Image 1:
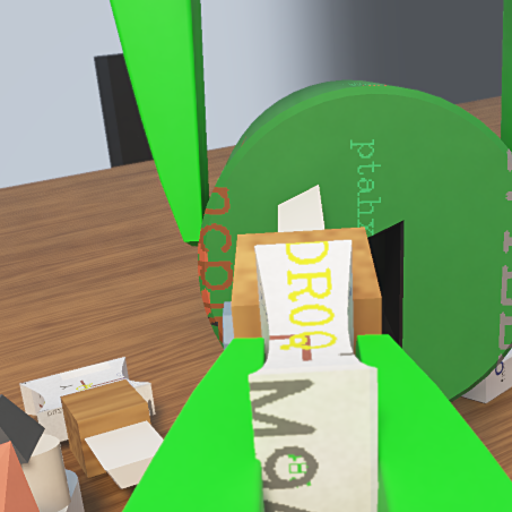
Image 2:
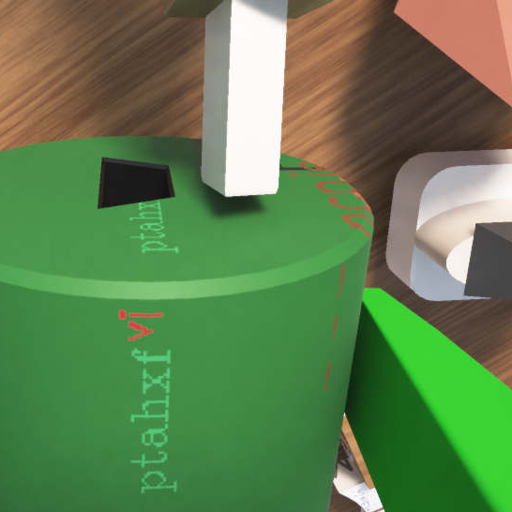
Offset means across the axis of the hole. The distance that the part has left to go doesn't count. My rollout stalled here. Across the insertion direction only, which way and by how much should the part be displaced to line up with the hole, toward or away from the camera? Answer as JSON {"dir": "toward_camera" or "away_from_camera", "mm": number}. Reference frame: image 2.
{"dir": "away_from_camera", "mm": 8.2}
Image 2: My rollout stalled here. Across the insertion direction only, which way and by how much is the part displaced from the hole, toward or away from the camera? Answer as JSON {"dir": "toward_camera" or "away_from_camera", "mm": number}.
{"dir": "toward_camera", "mm": 8.2}
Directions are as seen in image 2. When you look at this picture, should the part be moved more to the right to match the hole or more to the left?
left
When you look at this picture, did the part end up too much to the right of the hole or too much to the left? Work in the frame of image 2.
right
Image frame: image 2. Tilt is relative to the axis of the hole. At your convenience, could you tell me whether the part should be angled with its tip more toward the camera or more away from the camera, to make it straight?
Away
